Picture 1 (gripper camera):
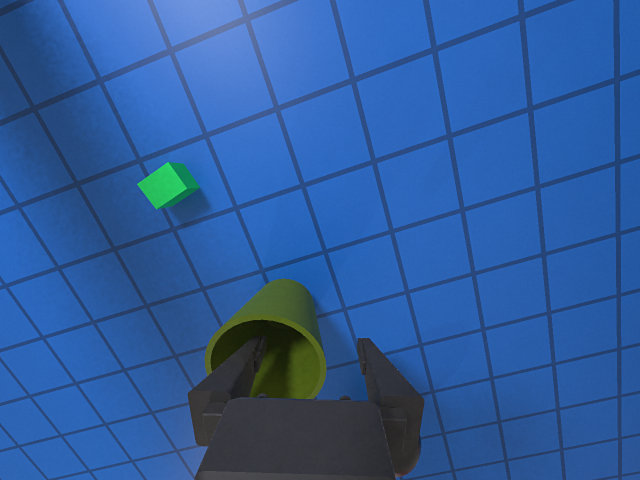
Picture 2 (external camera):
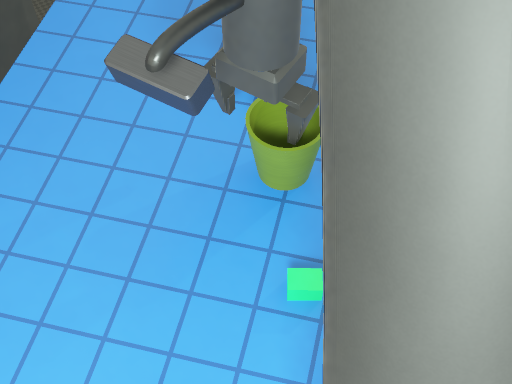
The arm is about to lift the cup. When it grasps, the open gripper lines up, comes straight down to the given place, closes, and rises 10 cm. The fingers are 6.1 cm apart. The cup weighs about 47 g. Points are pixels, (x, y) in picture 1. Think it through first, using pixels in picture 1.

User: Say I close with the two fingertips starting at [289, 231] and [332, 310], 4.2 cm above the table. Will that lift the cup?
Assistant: Way in: a finger hits the cup at [323, 352].
Answer: No
